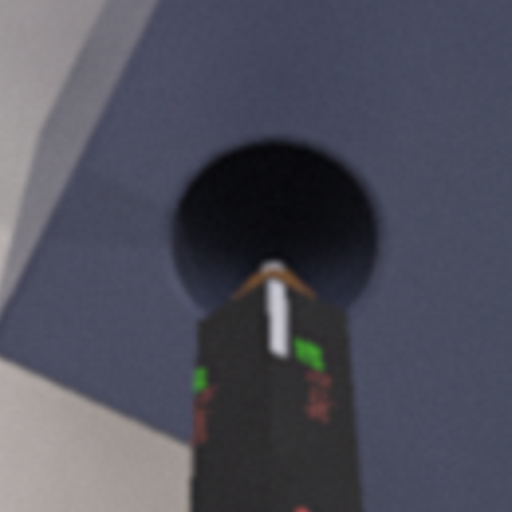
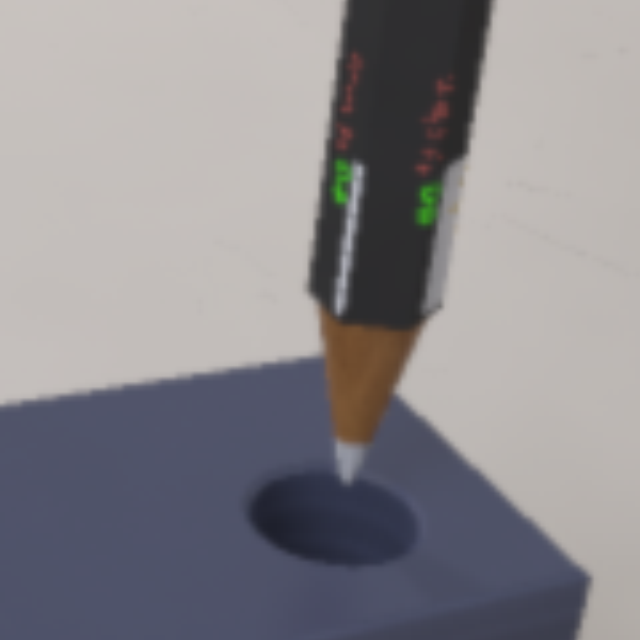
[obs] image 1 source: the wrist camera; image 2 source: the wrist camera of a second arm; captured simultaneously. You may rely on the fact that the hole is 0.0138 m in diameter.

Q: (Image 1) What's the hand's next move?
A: It's lined up and straight, so push it straight in.

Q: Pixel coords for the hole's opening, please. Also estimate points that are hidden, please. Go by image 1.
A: (274, 243)

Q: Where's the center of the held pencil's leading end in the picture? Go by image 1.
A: (273, 270)

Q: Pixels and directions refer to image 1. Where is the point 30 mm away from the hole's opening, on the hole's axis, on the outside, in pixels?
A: (270, 410)

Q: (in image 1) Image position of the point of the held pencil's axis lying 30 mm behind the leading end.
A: (276, 443)

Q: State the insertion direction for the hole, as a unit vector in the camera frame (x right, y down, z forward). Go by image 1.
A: [0.00, -0.37, 0.93]

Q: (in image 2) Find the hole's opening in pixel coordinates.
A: (335, 512)

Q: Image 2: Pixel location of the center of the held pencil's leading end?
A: (346, 479)

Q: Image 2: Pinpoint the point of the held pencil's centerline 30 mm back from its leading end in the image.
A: (399, 132)

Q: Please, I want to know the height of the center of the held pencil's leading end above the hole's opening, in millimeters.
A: 3 mm

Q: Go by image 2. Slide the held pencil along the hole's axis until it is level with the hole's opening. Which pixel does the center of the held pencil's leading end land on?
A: (342, 508)

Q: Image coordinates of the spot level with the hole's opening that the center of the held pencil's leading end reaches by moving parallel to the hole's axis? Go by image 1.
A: (274, 256)

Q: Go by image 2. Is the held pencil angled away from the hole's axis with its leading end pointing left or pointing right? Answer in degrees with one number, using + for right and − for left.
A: +1

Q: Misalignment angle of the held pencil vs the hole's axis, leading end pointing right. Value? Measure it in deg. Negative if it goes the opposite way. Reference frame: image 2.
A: +1
